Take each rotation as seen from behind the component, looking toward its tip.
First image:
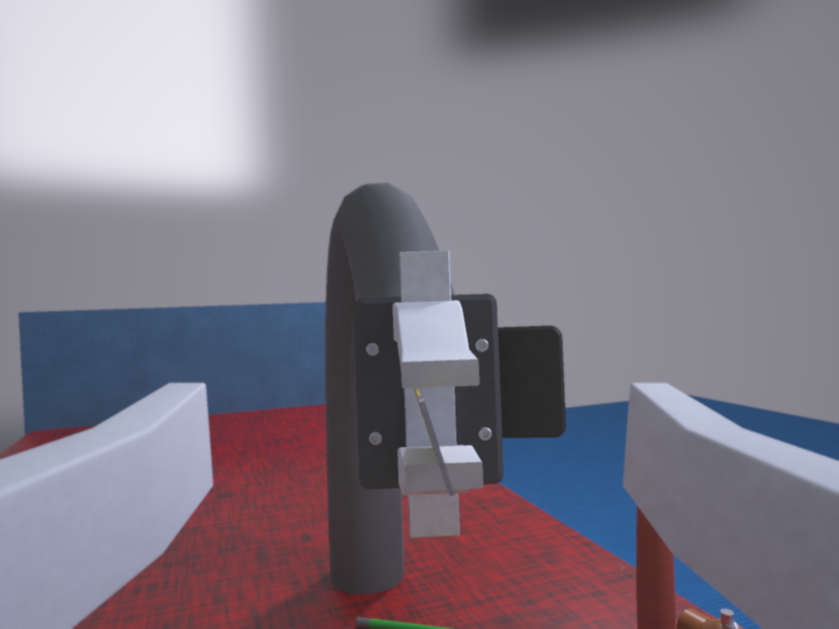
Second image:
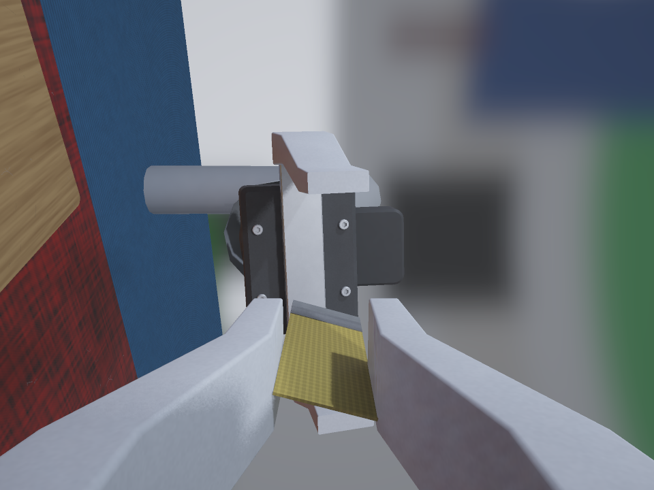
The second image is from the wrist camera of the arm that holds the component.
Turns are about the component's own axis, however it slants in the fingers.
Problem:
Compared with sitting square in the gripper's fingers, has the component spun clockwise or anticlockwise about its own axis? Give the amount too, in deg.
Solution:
clockwise, 16°
